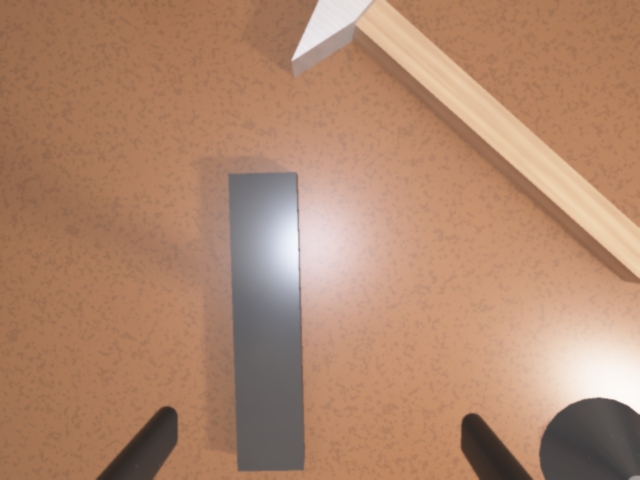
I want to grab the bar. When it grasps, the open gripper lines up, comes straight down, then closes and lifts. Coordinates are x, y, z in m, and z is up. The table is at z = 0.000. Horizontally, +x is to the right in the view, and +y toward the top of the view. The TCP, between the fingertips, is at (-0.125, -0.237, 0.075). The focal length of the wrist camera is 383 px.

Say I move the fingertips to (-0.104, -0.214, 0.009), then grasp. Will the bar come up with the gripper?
No.
